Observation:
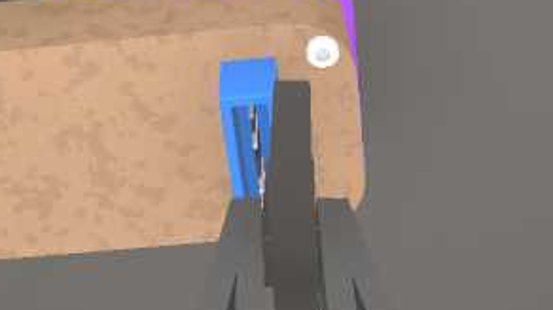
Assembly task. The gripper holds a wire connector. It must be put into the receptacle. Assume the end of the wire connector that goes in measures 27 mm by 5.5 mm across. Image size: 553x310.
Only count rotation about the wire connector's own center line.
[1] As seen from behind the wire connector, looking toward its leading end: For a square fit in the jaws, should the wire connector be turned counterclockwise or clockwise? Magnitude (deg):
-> clockwise, 3.3 degrees
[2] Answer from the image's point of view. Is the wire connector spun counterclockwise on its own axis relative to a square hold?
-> yes
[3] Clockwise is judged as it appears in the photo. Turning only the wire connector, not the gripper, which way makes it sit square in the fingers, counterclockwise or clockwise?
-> clockwise
